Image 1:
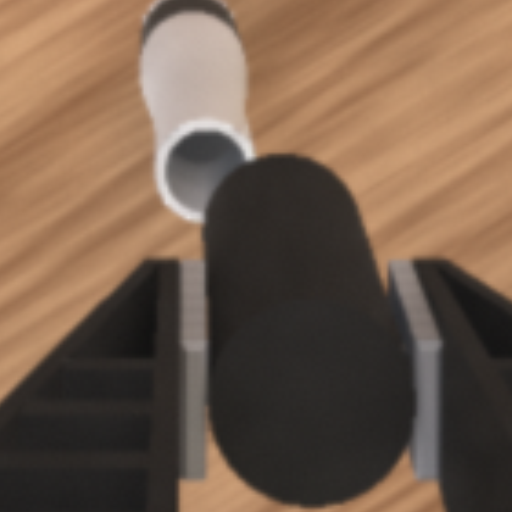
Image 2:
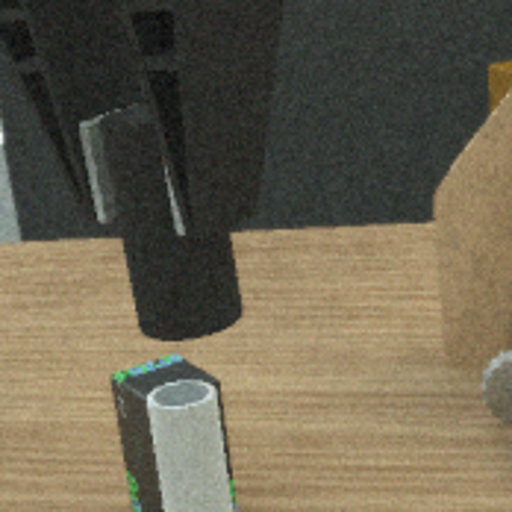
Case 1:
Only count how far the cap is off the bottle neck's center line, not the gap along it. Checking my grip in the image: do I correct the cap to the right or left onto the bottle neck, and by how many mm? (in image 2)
Left, 3.2 mm
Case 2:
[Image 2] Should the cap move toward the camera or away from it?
away
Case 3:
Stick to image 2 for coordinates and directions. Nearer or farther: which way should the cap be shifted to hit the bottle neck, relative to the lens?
Farther
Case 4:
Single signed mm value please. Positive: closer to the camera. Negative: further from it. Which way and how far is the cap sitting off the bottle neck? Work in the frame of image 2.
6.0
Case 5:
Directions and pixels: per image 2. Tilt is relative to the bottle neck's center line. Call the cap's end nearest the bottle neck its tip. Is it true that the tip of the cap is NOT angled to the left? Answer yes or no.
yes
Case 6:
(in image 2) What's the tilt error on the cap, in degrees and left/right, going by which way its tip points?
2° right
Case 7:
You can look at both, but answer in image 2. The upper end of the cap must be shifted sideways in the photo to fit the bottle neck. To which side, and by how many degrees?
Right, 2°
